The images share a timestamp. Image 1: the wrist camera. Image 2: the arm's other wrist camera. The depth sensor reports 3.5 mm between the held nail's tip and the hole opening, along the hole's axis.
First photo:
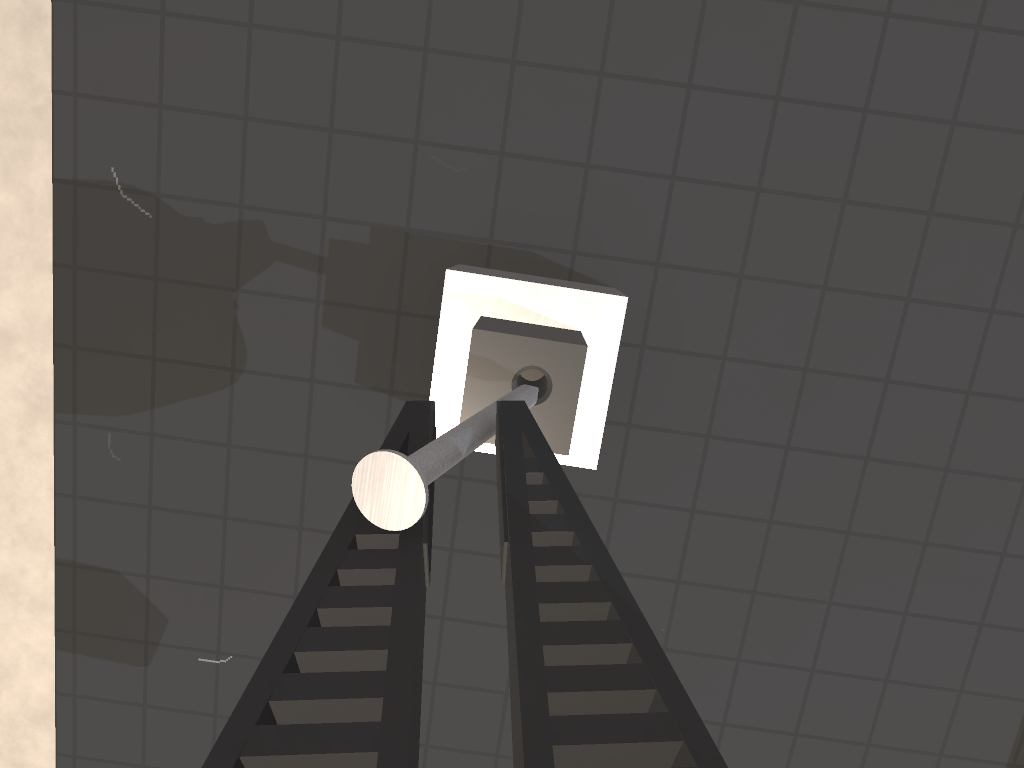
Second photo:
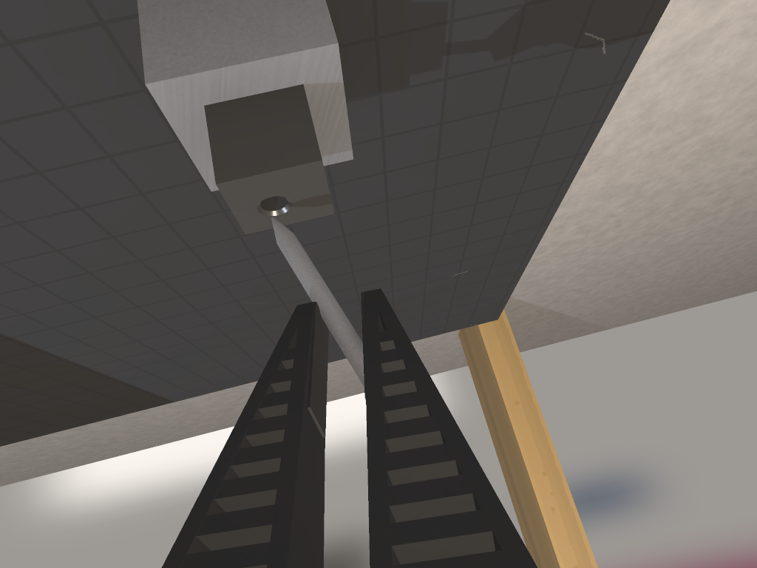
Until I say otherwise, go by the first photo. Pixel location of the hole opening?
(531, 385)
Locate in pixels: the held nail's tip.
(536, 388)
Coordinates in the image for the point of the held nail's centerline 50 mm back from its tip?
(448, 449)
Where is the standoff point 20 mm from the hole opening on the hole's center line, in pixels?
(531, 405)
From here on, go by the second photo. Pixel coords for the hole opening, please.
(274, 206)
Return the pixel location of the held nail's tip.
(272, 218)
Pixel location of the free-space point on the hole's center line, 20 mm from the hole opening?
(286, 268)
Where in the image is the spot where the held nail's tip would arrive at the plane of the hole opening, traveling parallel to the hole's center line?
(270, 207)
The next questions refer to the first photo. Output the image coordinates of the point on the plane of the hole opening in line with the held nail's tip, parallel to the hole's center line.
(536, 385)
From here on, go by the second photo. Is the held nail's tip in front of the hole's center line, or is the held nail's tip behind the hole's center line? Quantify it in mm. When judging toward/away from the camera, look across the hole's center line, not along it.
Behind, 0.4 mm
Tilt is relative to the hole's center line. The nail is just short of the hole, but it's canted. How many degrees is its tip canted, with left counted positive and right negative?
+17°
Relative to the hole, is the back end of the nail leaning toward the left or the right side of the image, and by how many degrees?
Toward the right side, 17 degrees
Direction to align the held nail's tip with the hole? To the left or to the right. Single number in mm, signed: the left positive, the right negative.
-1.2
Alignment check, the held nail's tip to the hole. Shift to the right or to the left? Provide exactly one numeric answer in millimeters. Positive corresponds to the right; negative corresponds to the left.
+1.2
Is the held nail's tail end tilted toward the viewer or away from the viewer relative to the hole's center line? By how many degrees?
Toward, 5°
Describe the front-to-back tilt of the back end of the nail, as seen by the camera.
Leaning toward the camera
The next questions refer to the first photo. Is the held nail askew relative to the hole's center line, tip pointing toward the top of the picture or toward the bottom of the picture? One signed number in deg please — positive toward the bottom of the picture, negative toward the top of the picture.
0
